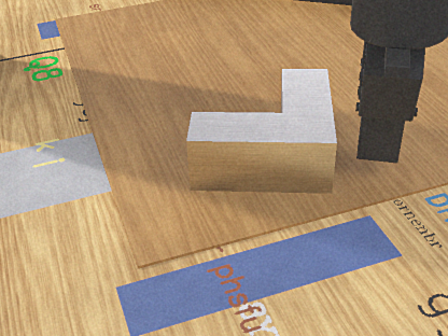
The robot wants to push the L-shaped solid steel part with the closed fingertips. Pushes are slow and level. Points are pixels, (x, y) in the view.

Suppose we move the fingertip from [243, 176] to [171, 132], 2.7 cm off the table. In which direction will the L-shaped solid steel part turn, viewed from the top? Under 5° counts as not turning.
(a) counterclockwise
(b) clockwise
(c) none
b
